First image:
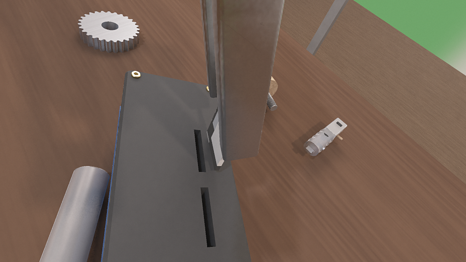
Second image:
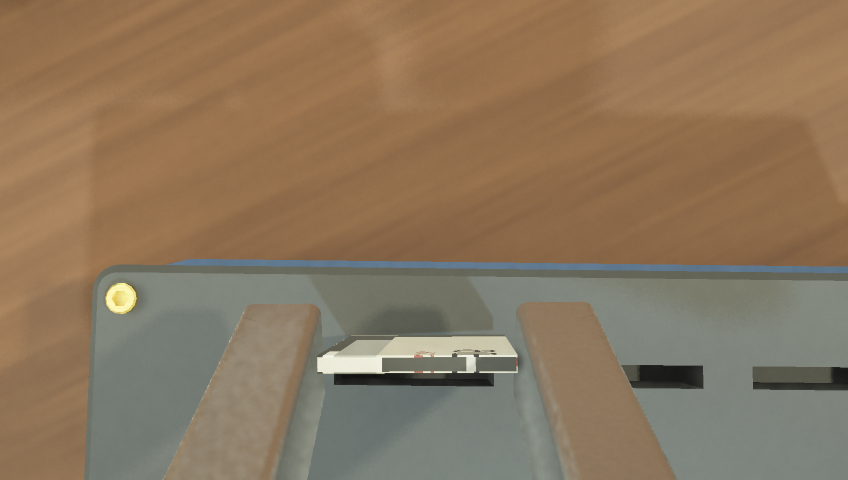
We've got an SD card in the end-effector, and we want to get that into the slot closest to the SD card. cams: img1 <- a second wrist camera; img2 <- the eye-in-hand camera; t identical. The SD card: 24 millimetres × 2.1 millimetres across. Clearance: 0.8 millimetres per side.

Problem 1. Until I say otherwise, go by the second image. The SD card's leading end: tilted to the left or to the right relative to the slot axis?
right
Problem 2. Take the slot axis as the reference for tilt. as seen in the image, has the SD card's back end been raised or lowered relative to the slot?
it's been lowered.
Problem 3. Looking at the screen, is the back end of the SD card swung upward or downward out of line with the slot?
downward
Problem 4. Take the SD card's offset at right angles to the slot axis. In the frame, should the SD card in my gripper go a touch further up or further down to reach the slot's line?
down
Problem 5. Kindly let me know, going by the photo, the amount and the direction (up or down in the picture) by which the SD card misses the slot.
Up, 5 mm
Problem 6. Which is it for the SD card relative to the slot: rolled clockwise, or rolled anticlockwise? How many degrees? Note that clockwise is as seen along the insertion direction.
anticlockwise, 1°
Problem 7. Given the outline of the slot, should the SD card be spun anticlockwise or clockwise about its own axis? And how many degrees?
clockwise, 1°
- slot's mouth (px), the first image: (199, 149)
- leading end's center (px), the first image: (212, 150)
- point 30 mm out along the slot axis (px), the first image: (221, 109)
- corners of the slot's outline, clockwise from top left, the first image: (193, 129), (200, 130), (206, 172), (198, 171)
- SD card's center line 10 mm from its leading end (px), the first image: (218, 137)
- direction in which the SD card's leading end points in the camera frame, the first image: [-0.35, 0.66, 0.67]
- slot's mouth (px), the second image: (414, 374)
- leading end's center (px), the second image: (427, 341)
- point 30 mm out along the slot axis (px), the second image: (412, 395)
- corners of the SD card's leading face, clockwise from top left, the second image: (351, 335), (504, 334), (504, 347), (351, 348)
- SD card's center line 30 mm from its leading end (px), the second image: (417, 362)
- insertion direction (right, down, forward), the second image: [-0.01, 0.09, 1.00]
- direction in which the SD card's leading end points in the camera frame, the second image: [0.05, 0.05, 1.00]
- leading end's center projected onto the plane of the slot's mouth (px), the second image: (427, 340)
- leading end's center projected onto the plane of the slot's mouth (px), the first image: (210, 153)
